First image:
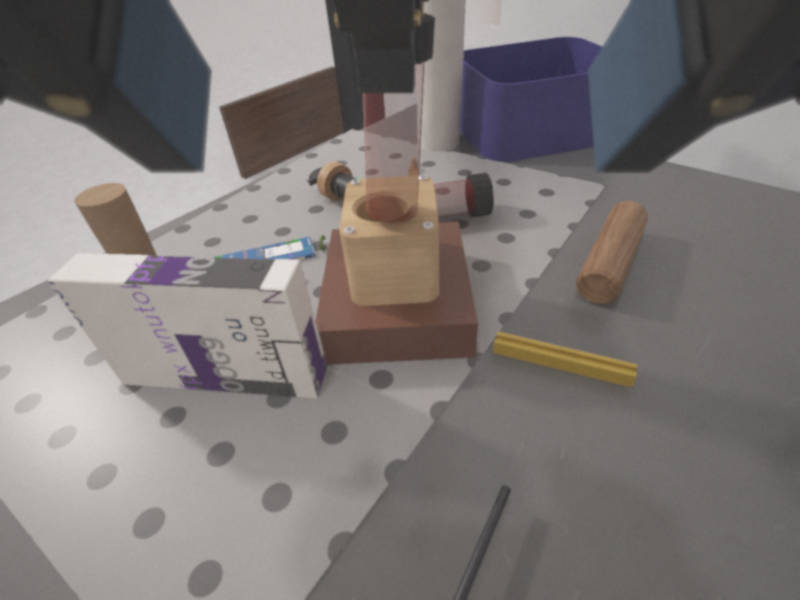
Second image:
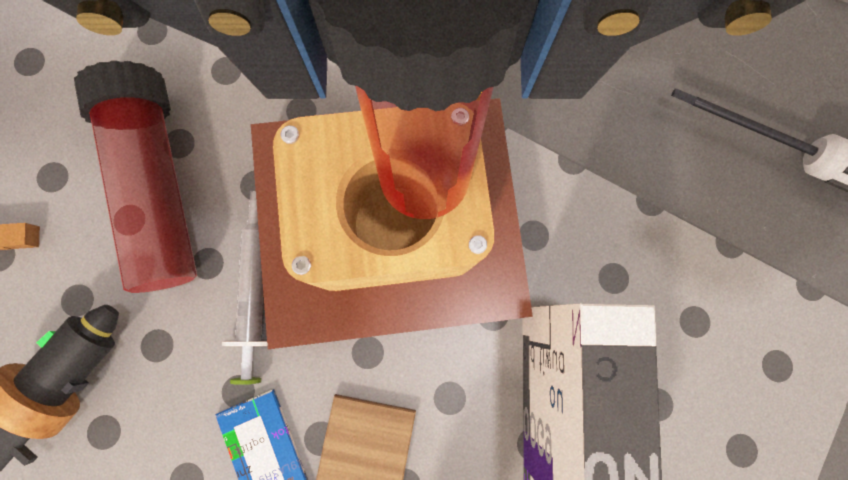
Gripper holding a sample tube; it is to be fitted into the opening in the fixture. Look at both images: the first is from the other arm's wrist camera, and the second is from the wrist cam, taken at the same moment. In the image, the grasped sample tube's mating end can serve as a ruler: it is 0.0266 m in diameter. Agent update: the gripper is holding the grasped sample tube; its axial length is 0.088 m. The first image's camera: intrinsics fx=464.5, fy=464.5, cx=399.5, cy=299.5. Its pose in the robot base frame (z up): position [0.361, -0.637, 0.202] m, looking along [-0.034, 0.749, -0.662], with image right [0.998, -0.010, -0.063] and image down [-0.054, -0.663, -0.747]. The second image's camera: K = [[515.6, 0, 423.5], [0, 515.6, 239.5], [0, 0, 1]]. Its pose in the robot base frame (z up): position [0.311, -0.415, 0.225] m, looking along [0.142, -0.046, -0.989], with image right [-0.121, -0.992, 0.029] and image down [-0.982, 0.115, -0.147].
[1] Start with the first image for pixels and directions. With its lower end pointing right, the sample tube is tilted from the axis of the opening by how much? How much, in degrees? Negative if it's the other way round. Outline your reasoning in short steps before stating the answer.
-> Lower end at (392, 211)
50 mm back along its center line: (393, 113)
If it were straight, that would be at (383, 114)
The difference has a component of 9.2 px right
At about 2.21 px/mm, that's 9.2 / 2.21 = 4.2 mm
Its top leans asin(4.2 / 50) = 5° that way, so its lower end points left
=> -5
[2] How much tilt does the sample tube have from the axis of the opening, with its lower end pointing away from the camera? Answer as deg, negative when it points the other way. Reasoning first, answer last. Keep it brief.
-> Lower end at (392, 211)
50 mm back along its center line: (393, 113)
If it were straight, that would be at (383, 114)
The difference has a component of 0.7 px away from the camera
At about 0.8 px/mm, that's 0.7 / 0.8 = 0.9 mm
Its top leans asin(0.9 / 50) = 1° that way, so its lower end points towards the camera
=> -1
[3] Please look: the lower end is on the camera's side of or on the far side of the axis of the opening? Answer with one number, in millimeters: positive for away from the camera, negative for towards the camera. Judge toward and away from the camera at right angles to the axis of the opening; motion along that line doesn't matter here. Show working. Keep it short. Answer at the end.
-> The first image: lower end at (392, 211), opening at (382, 205)
The second image: lower end at (424, 176), opening at (390, 201)
Let g be the gap along the axis, d the offset away from the first image's camera, and s the offset to the right in the first image
s ≈ 5.1 mm
In the first image it looks -3.4 mm out along the axis: 0.87 g + 0.5 d - 0.01 s = -3.4
In the second image it looks 11.1 mm across the axis (right is positive): -1.0 d - 0.02 s = 11.1
Solving: g = 2.6 mm, d = -11.2 mm
=> -11.2
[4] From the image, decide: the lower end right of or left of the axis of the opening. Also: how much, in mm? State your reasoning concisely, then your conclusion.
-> Lower end at (392, 211), opening at (382, 205)
Gap along the axis ≈ 2.6 mm
Pushed straight in, it lands at (392, 215)
Its miss has a component of 9.5 px right
Scale that way ≈ 1.86 px/mm
Offset = 9.5 / 1.86 = 5.1 mm
=> right, 5.1 mm
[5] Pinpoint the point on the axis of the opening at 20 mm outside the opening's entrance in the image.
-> (378, 171)
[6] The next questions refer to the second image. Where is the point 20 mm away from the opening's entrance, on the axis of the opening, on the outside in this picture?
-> (388, 184)
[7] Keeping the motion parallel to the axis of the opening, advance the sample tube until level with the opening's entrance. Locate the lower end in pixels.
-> (424, 179)
